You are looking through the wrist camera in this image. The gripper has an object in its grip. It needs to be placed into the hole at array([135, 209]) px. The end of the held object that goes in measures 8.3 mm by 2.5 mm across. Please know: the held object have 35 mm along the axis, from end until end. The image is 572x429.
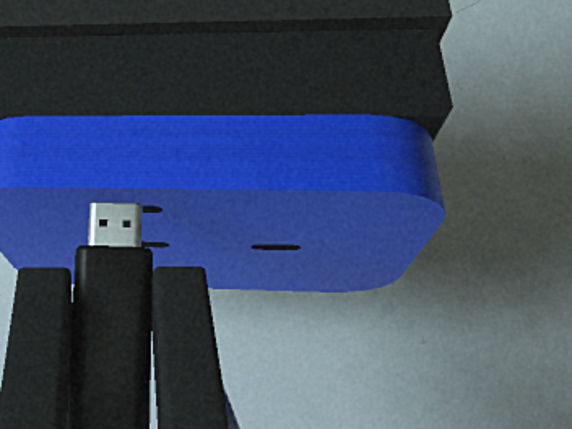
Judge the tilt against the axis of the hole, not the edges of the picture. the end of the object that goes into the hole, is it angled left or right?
left
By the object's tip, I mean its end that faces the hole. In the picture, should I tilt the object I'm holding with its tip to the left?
No
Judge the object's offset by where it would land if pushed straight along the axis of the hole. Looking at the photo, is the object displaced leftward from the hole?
Yes
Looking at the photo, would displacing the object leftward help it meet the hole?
No
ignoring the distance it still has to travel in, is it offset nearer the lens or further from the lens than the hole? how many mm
nearer the lens, 7 mm
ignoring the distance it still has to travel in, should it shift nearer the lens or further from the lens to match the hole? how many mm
further from the lens, 7 mm
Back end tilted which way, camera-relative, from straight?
Away from the camera.
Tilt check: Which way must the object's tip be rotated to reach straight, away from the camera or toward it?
The tip must be rotated 12° away from the camera.
